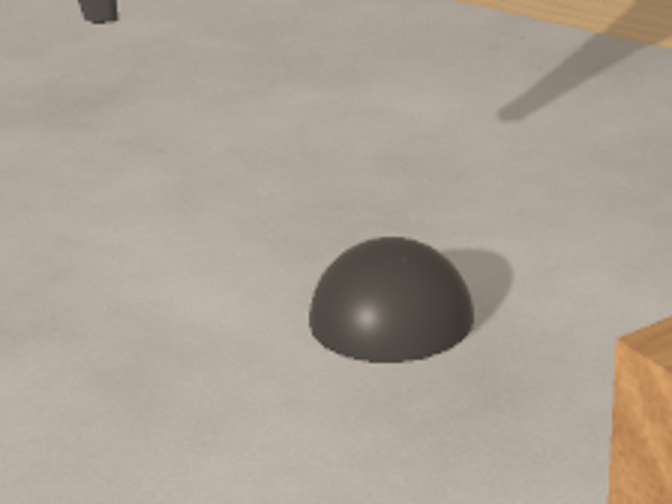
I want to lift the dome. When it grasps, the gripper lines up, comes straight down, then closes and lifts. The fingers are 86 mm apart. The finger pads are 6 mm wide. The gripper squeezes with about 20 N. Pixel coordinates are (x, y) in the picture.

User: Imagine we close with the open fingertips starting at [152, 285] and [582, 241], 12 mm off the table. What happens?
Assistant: It slips out of the fingers as they lift.
